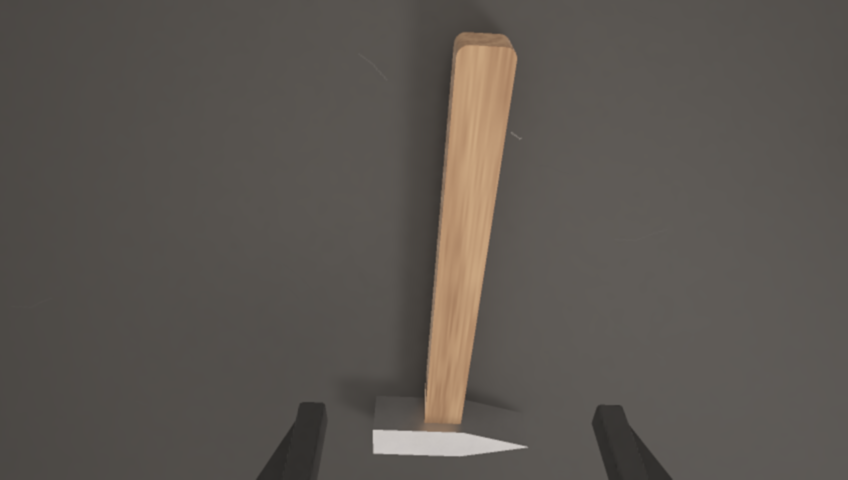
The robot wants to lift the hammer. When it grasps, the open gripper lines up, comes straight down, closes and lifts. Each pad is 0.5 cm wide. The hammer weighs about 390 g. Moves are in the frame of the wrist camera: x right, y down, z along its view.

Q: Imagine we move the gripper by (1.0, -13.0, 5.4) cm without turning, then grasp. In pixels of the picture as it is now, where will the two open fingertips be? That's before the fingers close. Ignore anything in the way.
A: (384, 0) and (572, 2)

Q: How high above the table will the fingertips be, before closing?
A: 0.4 cm

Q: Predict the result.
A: The fingers miss it, and close on air.

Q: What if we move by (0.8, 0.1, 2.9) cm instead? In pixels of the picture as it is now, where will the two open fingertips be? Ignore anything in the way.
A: (369, 384) and (587, 386)

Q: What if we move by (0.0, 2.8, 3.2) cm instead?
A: (346, 466) and (560, 467)

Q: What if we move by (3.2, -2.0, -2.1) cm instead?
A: (459, 349) and (777, 352)

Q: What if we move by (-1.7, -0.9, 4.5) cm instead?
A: (303, 340) and (502, 342)
